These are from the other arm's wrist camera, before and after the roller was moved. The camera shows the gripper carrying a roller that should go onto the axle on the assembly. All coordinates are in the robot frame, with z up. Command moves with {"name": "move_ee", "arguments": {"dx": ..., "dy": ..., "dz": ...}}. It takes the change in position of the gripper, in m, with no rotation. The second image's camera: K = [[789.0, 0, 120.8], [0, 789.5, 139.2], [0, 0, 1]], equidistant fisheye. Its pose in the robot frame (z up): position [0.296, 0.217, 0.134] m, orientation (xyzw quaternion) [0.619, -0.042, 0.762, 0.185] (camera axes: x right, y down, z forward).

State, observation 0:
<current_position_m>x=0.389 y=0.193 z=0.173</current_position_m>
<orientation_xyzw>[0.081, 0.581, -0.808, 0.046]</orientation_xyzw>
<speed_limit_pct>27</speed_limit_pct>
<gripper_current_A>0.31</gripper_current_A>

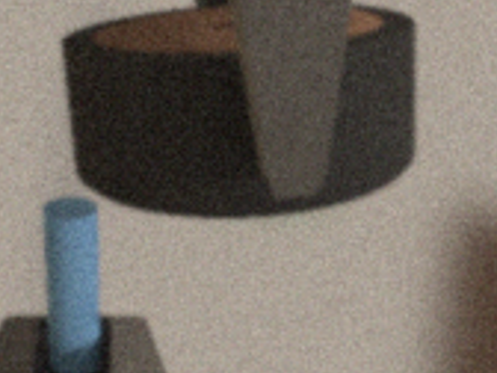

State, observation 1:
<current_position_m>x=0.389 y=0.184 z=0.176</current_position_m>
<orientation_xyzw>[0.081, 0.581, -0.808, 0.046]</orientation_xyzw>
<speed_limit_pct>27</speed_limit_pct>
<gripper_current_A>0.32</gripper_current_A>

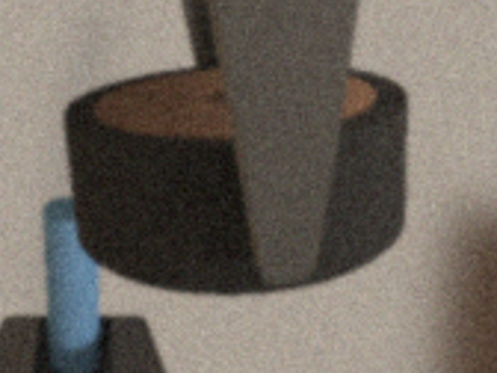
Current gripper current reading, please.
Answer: 0.32 A

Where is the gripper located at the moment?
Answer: x=0.389 y=0.184 z=0.176
